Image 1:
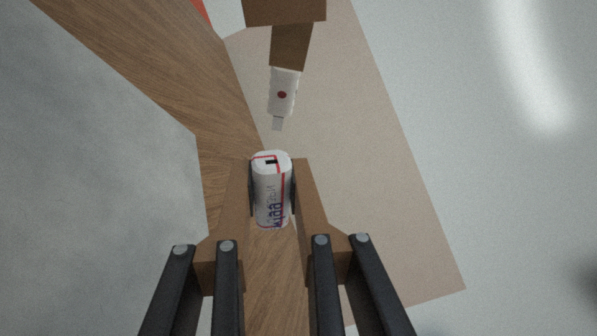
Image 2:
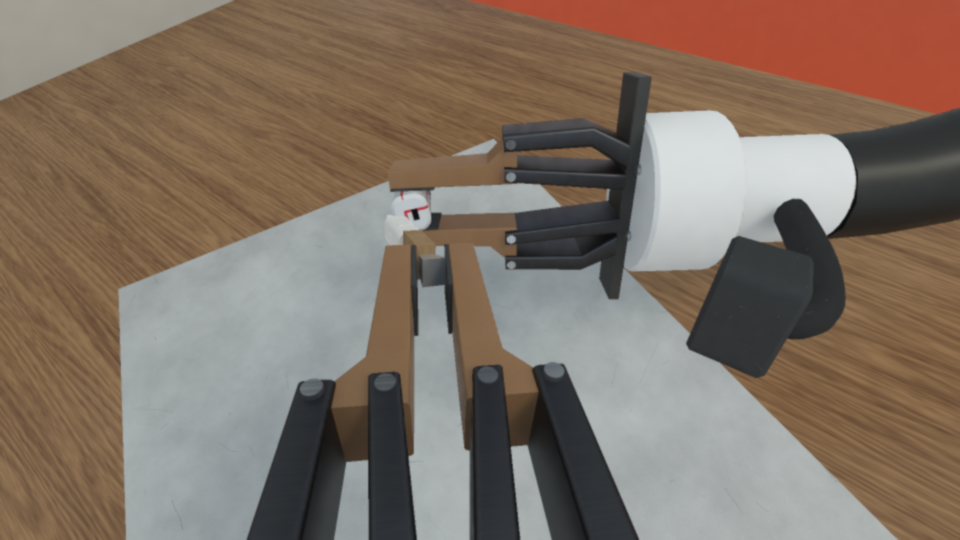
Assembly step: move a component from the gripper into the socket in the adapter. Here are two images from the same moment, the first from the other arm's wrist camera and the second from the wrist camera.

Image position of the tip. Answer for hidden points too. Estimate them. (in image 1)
[276, 129]

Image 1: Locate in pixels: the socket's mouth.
[271, 161]

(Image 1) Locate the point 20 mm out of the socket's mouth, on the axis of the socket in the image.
[271, 126]

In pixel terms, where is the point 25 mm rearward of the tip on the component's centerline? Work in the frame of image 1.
[282, 91]

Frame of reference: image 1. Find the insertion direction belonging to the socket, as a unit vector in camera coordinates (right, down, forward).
[-0.07, 0.75, 0.65]

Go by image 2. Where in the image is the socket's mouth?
[415, 214]

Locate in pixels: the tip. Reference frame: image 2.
[388, 219]

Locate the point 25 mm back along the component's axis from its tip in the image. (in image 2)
[402, 235]

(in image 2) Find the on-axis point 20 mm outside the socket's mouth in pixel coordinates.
[414, 230]

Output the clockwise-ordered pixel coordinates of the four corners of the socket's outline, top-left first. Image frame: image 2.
[411, 209], [416, 208], [419, 219], [414, 220]

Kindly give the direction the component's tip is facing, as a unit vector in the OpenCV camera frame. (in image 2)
[-0.41, -0.36, 0.84]

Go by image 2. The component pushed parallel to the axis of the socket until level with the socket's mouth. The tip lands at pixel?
[390, 210]

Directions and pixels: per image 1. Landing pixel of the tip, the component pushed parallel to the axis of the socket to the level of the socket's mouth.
[276, 147]

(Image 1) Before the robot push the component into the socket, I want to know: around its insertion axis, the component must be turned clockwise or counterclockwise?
Counterclockwise

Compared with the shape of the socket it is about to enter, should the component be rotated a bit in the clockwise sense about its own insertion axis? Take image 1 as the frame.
No

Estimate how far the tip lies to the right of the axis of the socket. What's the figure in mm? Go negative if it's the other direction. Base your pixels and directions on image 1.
2.3

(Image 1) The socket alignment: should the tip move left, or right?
Left

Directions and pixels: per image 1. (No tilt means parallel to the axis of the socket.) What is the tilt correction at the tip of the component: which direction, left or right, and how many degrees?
Right, 5°

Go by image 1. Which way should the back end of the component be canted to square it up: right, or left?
It should be canted left.

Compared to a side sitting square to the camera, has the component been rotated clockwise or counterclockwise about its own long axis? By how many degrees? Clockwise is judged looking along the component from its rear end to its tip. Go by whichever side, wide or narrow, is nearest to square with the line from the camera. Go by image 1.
Hard to tell from this view: somewhere between 30 deg clockwise and 6 deg counterclockwise. I'd look again from closer, or from another side.

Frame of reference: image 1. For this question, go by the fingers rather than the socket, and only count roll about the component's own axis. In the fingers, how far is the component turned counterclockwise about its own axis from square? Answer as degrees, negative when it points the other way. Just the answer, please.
-3

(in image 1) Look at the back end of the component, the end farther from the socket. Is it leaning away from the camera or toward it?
Toward it

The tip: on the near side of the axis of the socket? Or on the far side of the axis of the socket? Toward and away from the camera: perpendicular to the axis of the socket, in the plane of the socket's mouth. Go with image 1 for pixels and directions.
Far side

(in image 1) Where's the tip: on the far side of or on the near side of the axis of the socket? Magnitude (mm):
11.6 mm to the far side
